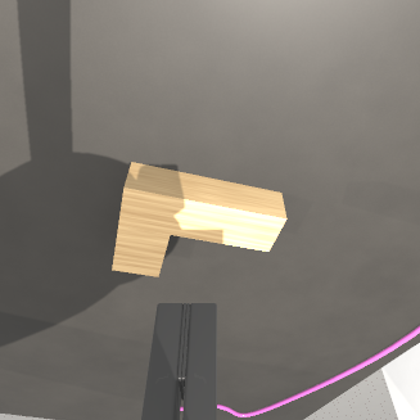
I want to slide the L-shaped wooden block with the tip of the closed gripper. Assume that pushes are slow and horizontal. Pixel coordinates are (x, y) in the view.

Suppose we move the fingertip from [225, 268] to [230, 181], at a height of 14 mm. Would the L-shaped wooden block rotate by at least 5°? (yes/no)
yes

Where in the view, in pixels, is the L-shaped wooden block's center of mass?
[182, 218]
